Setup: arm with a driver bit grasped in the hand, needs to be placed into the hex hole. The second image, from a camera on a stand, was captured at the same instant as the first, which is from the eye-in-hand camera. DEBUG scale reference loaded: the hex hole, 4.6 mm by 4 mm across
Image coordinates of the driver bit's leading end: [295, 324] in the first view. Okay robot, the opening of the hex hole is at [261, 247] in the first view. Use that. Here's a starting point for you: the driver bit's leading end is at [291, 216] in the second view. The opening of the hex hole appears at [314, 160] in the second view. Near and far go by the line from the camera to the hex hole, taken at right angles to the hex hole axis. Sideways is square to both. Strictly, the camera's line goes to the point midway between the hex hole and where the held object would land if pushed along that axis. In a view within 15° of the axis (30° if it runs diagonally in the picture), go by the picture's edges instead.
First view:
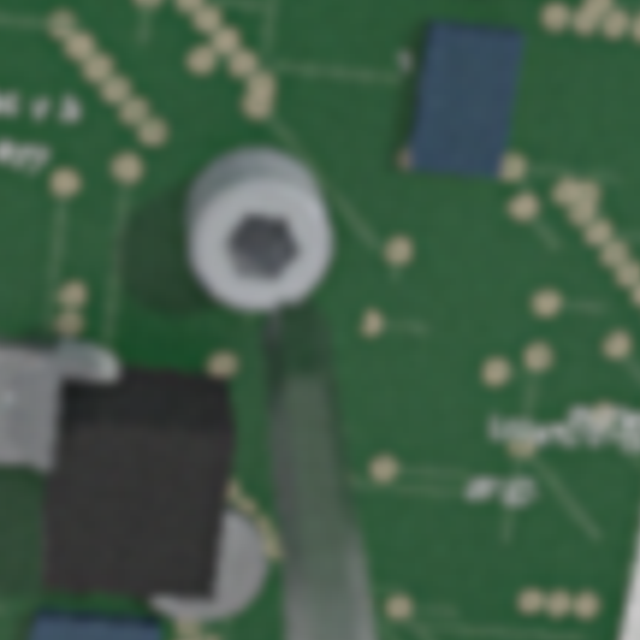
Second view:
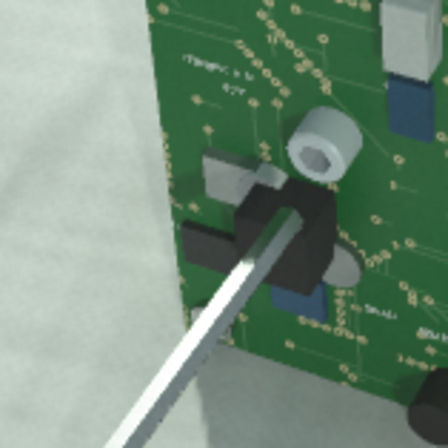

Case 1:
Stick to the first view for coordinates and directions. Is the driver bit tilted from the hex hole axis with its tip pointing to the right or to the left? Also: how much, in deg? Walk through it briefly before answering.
Tip at [295, 324]
30 mm back along its center line: [324, 579]
If it were straight, that would be at [350, 580]
The difference has a component of 24.8 px to the left
At about 22.26 px/mm, that's 24.8 / 22.26 = 1.1 mm
Its tail end leans asin(1.1 / 30) = 2° that way, so its tip points to the right
So: right, 2°
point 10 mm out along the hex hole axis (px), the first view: [274, 315]
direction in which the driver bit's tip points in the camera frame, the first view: [-0.02, -0.38, 0.92]
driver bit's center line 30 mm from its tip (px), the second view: [165, 389]
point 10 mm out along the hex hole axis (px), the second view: [279, 213]
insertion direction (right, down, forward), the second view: [0.47, -0.57, 0.67]
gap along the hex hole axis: 9.2 mm
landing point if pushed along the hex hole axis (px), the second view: [324, 167]
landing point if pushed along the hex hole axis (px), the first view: [281, 262]
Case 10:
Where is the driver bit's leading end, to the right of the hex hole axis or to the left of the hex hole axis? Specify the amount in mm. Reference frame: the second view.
right, 1.5 mm
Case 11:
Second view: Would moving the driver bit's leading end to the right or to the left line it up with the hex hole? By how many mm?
left, 1.5 mm
